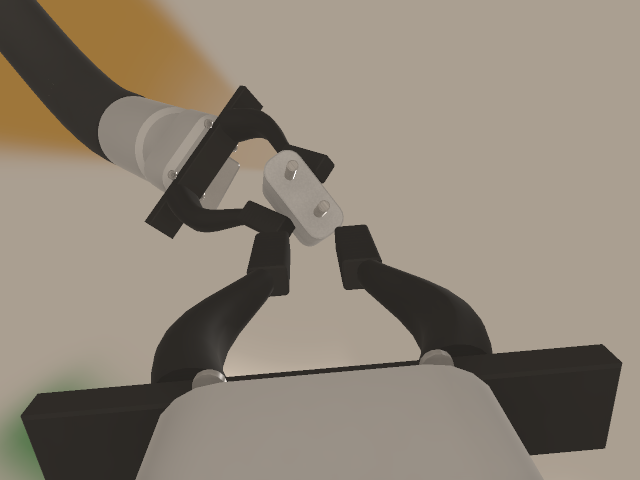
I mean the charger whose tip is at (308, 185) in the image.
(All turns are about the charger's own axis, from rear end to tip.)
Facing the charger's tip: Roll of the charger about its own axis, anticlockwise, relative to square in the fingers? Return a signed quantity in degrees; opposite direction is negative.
-20
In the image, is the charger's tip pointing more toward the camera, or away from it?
Toward
